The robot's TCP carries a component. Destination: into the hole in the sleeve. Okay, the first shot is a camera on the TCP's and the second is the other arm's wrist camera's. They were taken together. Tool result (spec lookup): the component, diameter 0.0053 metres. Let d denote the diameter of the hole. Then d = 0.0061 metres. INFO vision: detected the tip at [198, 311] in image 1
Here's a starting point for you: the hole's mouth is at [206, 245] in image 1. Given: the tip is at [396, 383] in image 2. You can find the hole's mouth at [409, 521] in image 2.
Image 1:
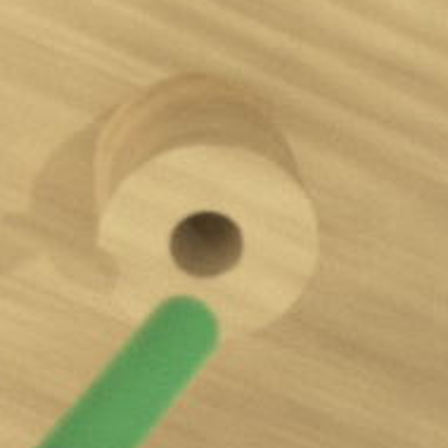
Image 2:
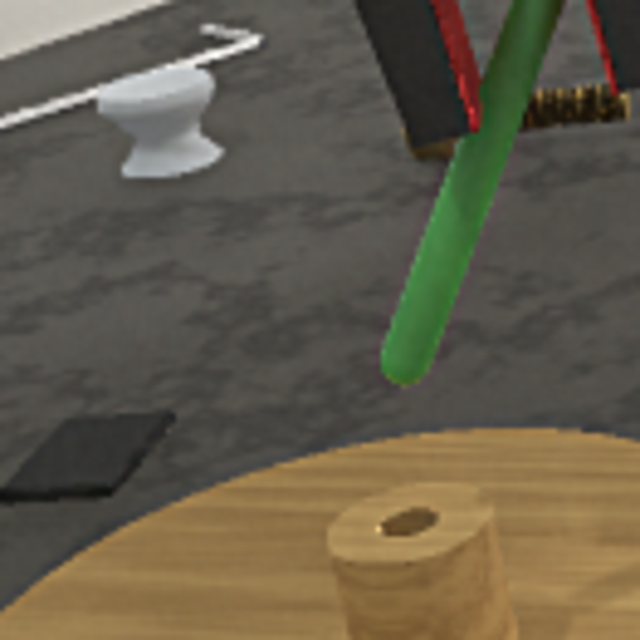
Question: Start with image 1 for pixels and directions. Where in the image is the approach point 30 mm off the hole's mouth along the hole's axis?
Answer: [243, 436]

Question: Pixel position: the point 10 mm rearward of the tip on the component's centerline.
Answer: [131, 393]

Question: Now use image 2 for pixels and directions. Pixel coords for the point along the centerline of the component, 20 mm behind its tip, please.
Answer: [463, 203]

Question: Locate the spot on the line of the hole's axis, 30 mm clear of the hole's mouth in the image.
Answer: [354, 266]

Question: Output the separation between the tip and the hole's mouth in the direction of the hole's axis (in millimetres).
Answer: 17.5

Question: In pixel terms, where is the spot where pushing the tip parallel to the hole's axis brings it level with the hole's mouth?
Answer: [428, 530]

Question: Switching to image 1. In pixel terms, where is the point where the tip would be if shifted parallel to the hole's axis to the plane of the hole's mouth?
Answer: [182, 215]

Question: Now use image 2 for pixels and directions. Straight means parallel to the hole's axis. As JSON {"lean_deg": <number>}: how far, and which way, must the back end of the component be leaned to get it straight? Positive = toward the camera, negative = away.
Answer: {"lean_deg": 10.2}

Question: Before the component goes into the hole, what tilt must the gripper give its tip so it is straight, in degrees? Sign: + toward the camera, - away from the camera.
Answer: -10.2°

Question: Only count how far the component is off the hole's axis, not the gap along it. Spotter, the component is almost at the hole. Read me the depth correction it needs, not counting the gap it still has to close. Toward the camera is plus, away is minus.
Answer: -2.9 mm

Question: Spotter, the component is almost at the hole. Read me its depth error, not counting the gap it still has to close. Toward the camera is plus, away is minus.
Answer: +2.9 mm

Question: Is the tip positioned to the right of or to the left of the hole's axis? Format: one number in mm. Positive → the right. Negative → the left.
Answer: 1.7

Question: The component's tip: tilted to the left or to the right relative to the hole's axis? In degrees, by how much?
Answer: 31.4° left
